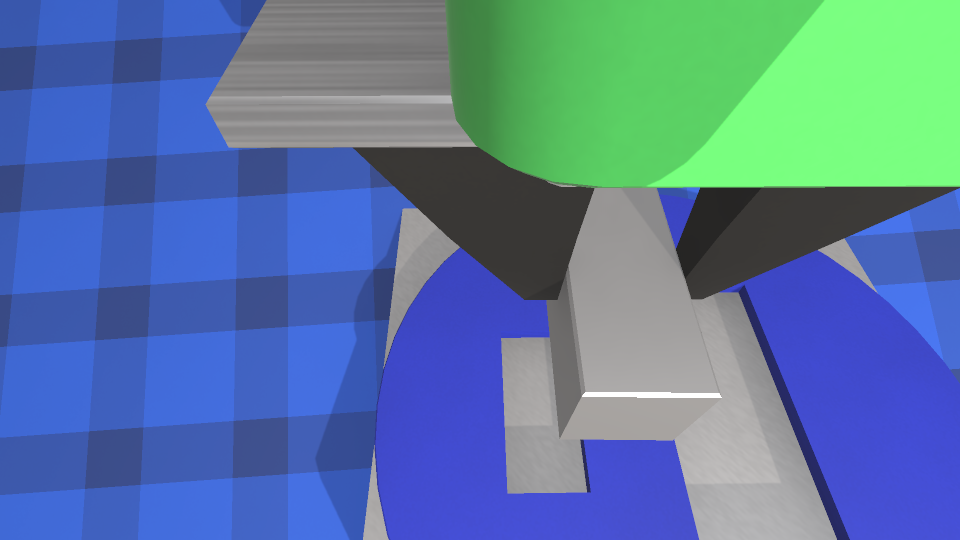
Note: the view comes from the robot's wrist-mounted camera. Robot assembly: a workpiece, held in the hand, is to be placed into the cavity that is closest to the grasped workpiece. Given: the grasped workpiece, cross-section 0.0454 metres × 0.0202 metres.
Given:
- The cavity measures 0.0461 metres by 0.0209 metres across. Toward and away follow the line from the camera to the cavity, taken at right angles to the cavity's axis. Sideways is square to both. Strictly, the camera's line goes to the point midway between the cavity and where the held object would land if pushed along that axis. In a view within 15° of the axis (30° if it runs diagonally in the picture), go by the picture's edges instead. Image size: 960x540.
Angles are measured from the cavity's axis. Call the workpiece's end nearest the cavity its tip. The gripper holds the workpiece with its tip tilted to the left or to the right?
The tip is tilted to the left.

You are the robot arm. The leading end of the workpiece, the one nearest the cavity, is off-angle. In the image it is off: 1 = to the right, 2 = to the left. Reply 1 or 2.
2

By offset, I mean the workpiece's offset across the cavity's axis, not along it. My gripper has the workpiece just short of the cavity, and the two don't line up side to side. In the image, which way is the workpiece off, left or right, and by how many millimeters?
Right, 6.9 mm

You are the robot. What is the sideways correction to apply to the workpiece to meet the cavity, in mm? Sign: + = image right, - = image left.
-6.9 mm

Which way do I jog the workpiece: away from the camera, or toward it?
toward

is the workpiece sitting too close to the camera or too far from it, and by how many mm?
too far from the camera, 2.9 mm

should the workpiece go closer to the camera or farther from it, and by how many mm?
closer to the camera, 2.9 mm
